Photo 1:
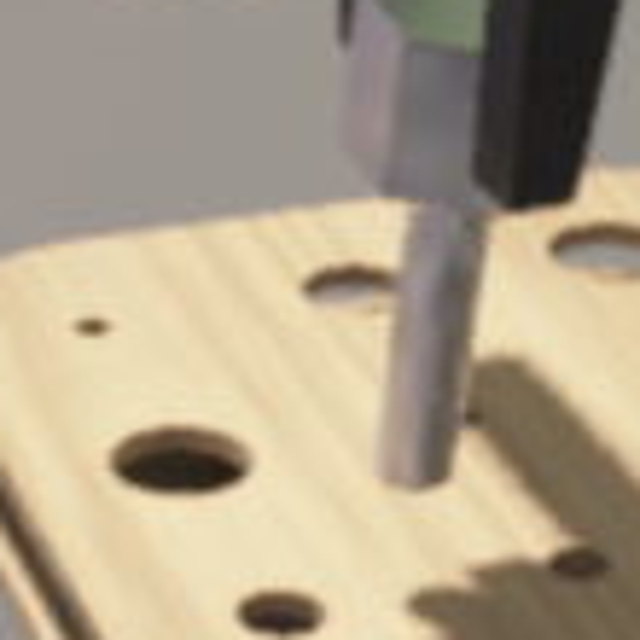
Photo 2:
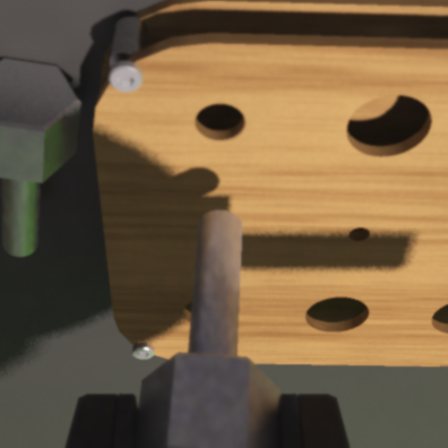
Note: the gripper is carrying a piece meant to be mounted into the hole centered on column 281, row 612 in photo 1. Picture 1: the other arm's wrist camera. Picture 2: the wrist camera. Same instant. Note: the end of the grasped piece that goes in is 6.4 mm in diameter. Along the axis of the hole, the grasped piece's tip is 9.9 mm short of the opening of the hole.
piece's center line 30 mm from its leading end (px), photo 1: (465, 107)
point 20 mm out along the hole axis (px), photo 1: (293, 378)
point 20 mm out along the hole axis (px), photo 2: (221, 228)
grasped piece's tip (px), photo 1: (411, 477)
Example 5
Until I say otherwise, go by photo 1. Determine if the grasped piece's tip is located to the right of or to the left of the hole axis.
right
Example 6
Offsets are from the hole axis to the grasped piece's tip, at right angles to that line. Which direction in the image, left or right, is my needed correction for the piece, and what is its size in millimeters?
Left, 9.3 mm
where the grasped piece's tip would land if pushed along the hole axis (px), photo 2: (220, 172)
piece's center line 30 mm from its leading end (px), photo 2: (208, 415)
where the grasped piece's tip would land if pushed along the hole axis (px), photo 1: (403, 589)
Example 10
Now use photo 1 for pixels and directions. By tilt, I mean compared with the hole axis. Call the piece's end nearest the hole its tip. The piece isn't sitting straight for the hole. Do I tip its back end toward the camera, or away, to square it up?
Away
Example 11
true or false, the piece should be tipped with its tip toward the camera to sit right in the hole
true
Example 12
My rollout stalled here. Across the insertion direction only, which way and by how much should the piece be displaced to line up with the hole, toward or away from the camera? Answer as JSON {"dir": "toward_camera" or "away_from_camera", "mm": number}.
{"dir": "toward_camera", "mm": 4.3}
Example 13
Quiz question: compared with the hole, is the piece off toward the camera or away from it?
Away from it
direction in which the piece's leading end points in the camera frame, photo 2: [0.06, -0.75, 0.66]
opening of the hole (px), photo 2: (219, 123)
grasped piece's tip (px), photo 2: (220, 220)
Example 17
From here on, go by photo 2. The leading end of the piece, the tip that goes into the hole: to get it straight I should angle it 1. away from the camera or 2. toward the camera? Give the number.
1
